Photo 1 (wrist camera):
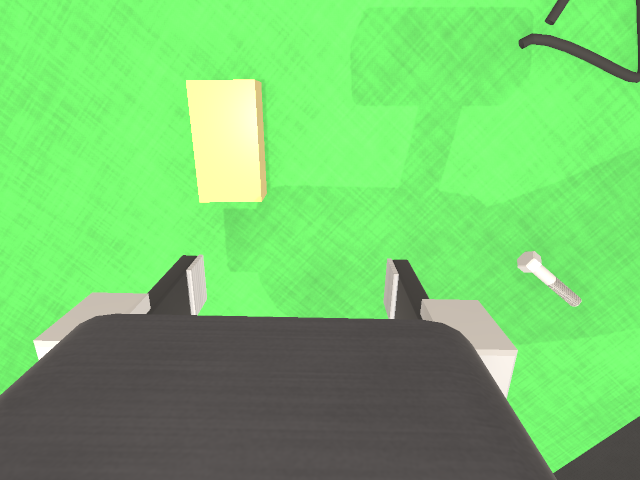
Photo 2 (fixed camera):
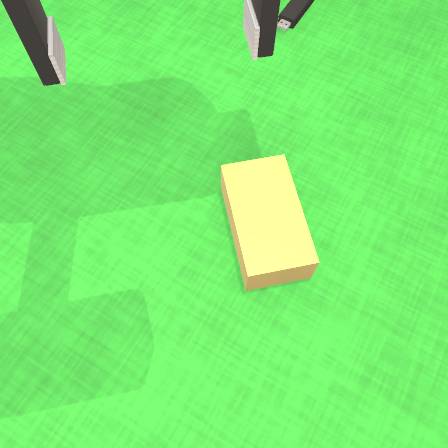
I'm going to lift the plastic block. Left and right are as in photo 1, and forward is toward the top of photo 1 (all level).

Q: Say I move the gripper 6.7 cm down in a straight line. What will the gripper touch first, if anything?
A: Nothing
